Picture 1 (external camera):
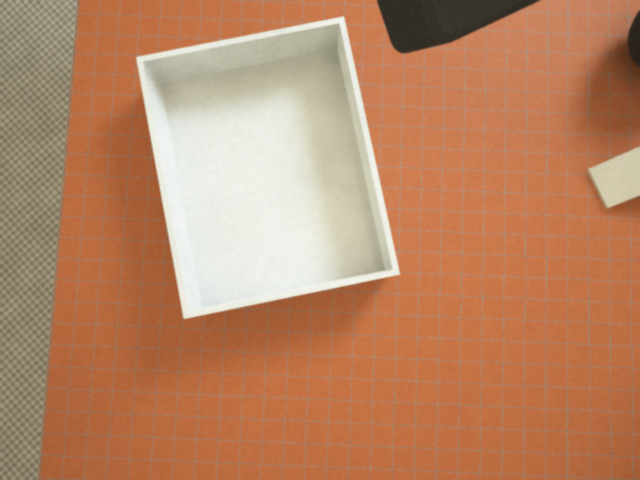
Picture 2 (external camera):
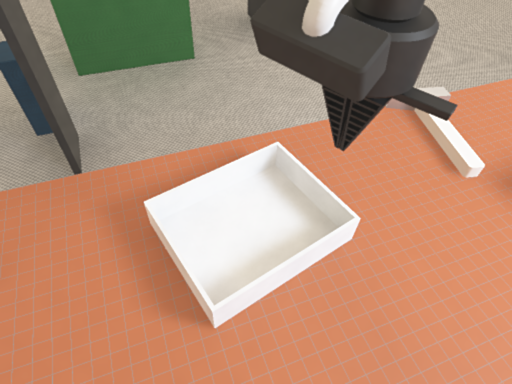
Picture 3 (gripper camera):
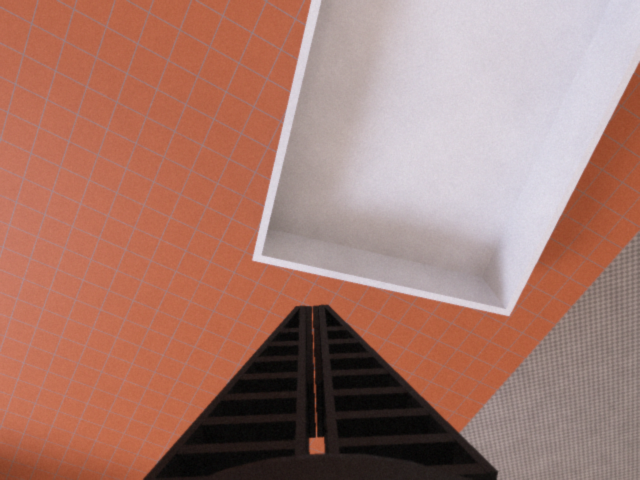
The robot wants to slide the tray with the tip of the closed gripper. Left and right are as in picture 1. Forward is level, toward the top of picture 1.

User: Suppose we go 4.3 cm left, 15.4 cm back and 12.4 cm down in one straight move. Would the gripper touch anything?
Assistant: Yes
